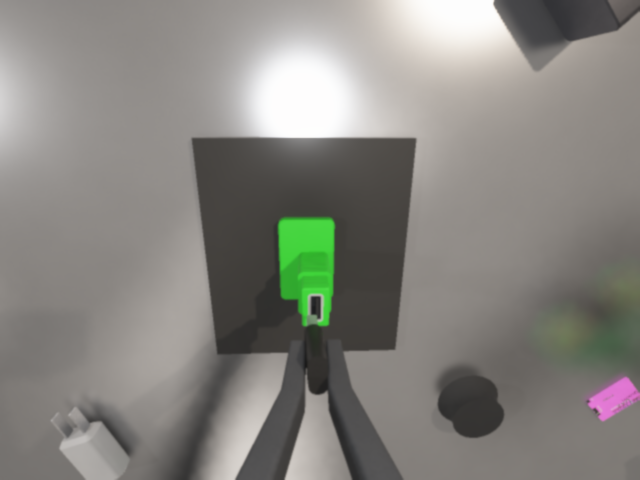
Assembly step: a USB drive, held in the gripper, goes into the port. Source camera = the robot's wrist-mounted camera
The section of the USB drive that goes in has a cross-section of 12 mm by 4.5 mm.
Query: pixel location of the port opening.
(315, 307)

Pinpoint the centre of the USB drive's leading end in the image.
(311, 327)

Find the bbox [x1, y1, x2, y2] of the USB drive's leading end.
[306, 314, 317, 340]

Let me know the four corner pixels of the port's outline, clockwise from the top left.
(310, 296), (321, 295), (320, 319), (310, 319)

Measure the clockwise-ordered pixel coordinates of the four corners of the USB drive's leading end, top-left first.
(306, 315), (316, 314), (317, 340), (307, 340)

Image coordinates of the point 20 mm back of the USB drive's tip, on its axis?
(314, 350)

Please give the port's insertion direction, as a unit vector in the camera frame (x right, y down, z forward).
[-0.05, -0.36, 0.93]

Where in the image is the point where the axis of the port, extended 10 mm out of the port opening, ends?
(316, 320)

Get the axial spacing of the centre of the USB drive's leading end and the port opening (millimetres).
8.4

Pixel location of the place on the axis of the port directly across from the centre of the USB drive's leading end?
(316, 318)

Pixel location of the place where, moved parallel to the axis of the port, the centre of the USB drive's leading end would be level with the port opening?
(311, 316)

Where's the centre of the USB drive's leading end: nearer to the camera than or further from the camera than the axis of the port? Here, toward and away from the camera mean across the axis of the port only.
further

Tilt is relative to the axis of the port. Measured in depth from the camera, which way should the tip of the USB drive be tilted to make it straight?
Toward the camera

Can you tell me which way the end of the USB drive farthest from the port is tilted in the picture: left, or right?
Right
